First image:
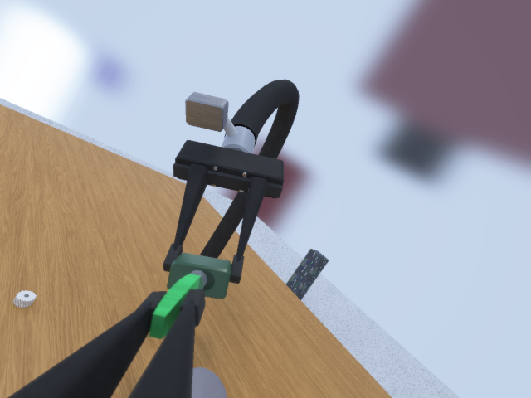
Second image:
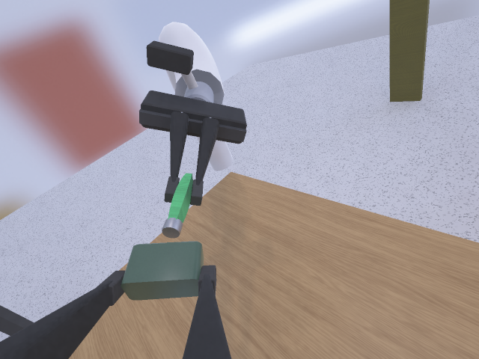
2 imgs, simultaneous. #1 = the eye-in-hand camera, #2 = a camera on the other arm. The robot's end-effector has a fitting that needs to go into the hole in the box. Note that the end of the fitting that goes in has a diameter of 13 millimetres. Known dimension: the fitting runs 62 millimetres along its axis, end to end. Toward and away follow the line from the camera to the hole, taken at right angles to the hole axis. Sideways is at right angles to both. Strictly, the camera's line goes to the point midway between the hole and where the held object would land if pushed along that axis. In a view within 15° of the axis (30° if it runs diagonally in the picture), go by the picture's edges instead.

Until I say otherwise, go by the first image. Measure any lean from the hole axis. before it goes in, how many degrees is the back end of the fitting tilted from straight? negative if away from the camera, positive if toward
-3°

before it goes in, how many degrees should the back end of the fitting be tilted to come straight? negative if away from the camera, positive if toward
+3°

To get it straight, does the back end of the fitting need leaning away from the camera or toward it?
Toward the camera

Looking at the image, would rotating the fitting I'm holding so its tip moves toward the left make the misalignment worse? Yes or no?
No

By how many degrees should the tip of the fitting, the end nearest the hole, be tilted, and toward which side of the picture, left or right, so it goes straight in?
6° to the left

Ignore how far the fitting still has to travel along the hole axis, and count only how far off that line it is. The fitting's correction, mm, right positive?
5.0 mm

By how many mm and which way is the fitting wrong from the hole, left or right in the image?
5.0 mm left

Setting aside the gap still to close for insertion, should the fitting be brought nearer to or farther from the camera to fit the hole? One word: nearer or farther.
farther

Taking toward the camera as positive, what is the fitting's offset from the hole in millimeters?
3.6 mm

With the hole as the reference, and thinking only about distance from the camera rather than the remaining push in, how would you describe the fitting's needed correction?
Further from the camera
